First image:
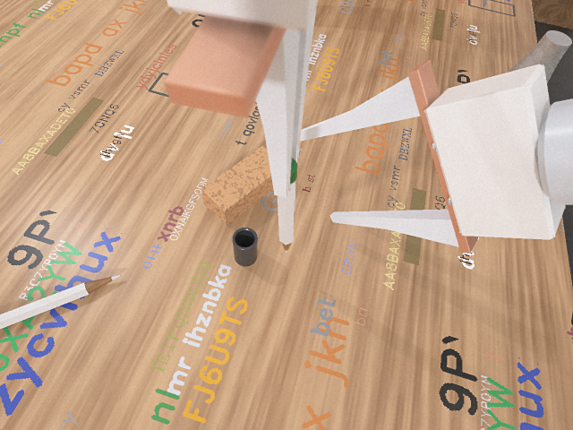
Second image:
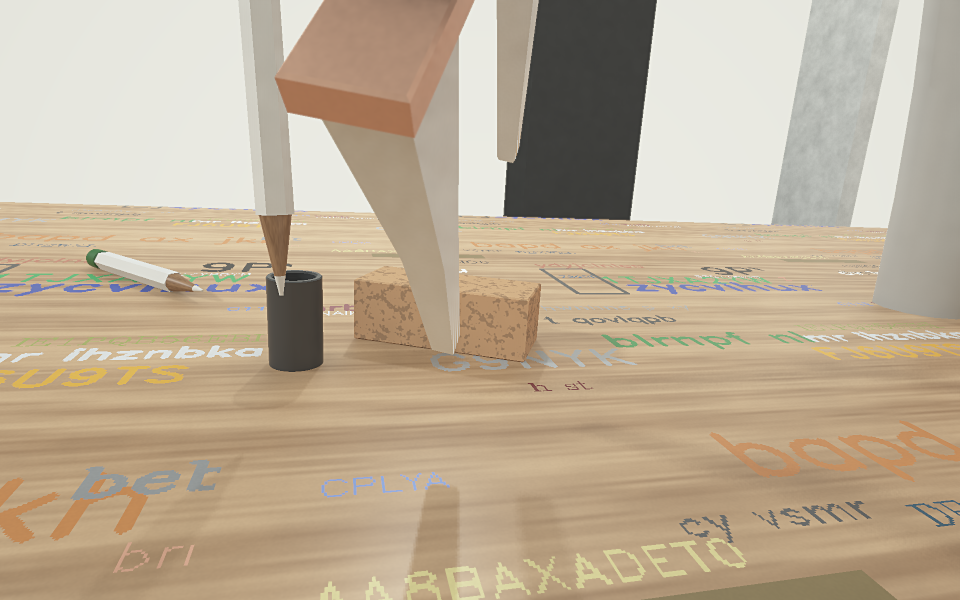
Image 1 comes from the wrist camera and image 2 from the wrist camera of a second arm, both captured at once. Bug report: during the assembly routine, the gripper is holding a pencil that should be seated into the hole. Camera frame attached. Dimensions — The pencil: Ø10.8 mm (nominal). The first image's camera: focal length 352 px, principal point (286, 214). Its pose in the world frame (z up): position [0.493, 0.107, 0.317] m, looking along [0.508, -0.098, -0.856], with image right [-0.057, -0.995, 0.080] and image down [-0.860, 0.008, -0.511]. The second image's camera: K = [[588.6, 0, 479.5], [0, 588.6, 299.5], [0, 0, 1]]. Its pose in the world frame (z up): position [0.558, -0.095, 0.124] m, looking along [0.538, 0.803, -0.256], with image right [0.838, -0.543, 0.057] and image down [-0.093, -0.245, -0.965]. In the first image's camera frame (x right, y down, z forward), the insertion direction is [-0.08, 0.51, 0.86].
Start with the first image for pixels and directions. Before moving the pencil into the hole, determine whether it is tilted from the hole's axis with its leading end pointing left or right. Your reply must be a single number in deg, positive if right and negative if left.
5
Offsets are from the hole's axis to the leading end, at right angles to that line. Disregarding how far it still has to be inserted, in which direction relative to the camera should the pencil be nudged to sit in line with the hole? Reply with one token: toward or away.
away
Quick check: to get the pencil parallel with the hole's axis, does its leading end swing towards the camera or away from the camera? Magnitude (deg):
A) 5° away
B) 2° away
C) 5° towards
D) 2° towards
D
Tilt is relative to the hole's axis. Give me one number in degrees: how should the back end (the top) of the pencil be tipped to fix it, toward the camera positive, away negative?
-2°
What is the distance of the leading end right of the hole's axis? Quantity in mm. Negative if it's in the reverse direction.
32
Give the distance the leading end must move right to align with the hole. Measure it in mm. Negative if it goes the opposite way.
-32
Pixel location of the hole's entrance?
(244, 238)
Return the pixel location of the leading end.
(286, 251)
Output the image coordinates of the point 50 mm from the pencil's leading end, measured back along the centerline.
(286, 220)
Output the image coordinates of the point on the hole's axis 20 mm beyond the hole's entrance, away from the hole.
(244, 225)
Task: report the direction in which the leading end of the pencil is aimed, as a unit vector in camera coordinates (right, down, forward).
[0.00, 0.49, 0.87]
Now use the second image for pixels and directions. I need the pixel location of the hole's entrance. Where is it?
(294, 275)
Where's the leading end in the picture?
(281, 295)
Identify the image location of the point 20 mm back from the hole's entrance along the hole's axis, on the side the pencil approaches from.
(293, 219)
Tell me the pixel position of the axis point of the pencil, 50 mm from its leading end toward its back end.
(268, 123)
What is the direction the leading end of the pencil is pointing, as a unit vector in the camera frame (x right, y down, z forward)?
[0.01, 0.98, 0.20]
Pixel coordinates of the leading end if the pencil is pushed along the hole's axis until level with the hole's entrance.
(281, 300)
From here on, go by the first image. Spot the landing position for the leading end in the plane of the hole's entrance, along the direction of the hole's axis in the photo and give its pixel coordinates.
(286, 252)
